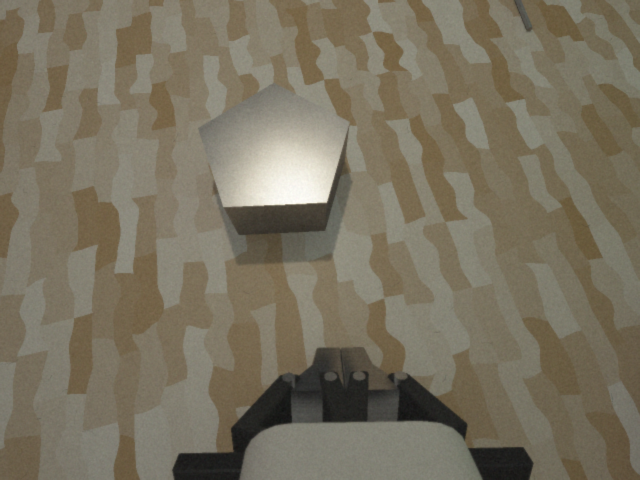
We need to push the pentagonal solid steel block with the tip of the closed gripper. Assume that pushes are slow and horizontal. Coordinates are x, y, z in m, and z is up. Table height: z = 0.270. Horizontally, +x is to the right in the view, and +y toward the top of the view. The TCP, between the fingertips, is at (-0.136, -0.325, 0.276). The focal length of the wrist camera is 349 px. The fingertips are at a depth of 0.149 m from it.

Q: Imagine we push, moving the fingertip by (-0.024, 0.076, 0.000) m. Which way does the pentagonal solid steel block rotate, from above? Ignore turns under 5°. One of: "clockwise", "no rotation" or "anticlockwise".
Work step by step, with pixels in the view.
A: The push goes from (340, 363) to (289, 204).
In the view, it goes mostly up.
The center of mass is at (278, 165). Projected to the push's height, it's at (280, 175).
The push's line passes through the center of mass.
Pushing up, through the center of mass, slides it with almost no turn.
Answer: no rotation

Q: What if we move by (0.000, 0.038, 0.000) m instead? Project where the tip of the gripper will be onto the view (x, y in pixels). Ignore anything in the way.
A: (338, 276)
